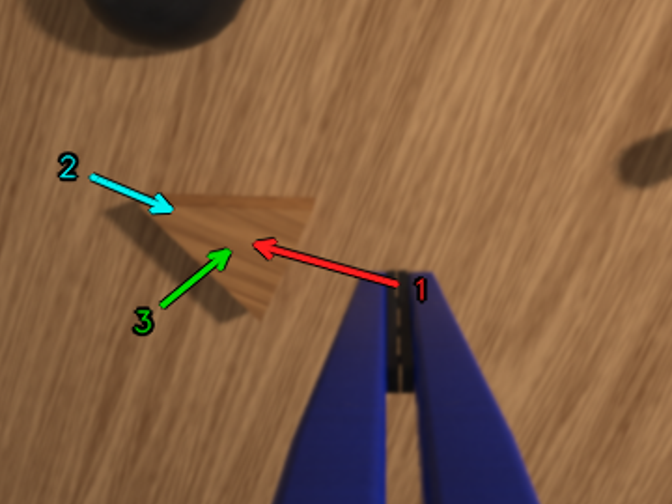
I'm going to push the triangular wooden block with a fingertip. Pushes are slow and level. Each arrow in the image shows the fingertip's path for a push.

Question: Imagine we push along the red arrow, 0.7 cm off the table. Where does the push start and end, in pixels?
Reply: From (396, 284) to (257, 244)

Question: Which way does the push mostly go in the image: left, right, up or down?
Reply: left

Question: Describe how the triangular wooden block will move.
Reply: It slides along with almost no turn.
